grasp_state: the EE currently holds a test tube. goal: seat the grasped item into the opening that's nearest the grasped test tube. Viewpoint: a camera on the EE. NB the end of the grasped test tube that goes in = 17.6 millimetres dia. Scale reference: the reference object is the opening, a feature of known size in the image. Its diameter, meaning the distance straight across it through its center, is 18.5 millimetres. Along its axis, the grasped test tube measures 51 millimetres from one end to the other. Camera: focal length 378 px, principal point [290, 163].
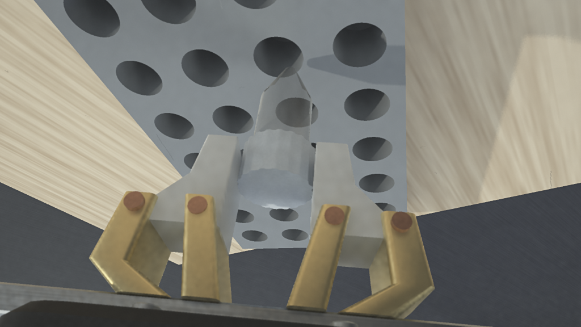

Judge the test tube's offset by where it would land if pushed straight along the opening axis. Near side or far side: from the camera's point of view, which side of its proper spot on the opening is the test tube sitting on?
Far side

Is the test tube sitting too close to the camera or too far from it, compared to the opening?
Too far

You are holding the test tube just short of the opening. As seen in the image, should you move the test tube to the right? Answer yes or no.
No
